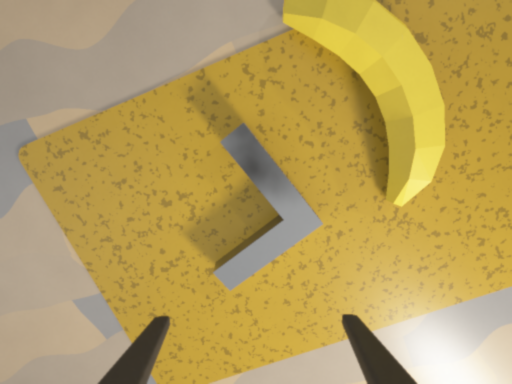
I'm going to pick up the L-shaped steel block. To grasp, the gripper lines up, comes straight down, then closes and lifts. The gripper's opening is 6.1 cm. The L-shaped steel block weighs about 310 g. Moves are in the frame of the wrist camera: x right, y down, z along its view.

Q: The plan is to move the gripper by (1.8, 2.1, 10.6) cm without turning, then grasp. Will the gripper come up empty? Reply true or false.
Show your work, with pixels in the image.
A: Open fingertips: (239, 281) and (322, 280)
Their height above the table: 0.4 cm
Way in: a finger hits the L-shaped steel block at (233, 288).
Answer: true

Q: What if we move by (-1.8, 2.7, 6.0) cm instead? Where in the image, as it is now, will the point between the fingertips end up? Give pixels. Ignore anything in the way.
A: (223, 319)

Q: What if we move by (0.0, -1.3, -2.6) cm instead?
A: (256, 316)
